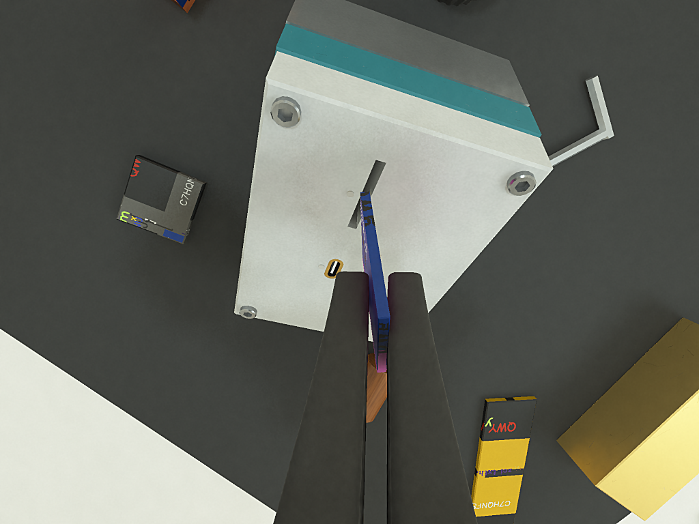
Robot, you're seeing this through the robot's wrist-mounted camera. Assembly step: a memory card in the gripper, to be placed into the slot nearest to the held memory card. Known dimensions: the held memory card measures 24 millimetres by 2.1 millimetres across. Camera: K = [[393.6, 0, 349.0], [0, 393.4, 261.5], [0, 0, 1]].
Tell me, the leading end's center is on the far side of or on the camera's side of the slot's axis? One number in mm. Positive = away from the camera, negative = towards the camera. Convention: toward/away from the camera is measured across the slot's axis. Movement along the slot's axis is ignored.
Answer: -1.7
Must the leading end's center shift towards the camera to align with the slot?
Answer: No
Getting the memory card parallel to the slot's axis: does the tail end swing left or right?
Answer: Left
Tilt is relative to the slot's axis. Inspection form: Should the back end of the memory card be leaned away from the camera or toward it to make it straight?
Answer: The back end should be leaned 2° toward the camera.
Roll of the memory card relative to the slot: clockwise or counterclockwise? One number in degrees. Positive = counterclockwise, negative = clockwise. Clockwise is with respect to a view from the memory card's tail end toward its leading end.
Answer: 19
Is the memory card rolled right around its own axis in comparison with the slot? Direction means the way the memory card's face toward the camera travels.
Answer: No
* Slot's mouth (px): (365, 197)
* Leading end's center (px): (365, 228)
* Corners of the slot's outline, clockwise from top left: (375, 159), (386, 162), (356, 229), (347, 226)
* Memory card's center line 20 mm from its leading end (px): (375, 296)
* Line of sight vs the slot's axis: 41 degrees
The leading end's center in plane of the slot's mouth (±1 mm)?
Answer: No
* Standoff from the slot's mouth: 13.3 mm
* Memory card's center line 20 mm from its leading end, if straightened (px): (362, 295)
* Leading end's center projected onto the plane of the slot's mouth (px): (367, 192)
